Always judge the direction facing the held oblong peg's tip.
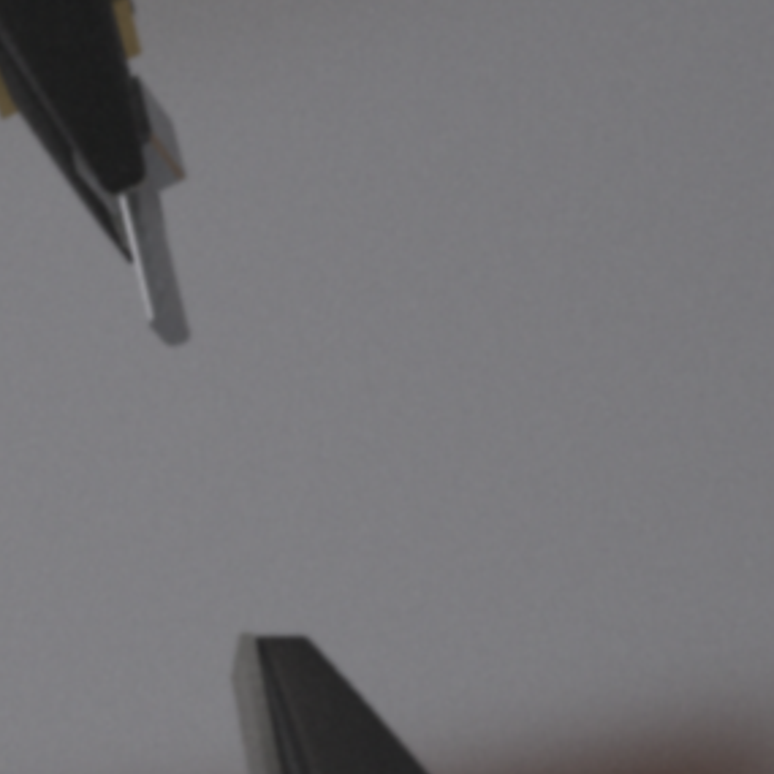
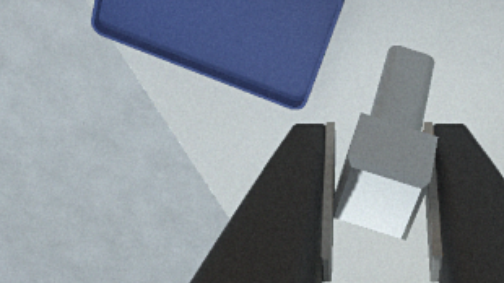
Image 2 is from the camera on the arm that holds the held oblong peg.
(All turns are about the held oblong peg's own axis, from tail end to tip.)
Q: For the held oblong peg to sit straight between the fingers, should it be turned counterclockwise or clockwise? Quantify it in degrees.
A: clockwise, 14.9 degrees
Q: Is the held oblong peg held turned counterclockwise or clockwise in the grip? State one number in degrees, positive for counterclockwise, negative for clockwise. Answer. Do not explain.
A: +14.9
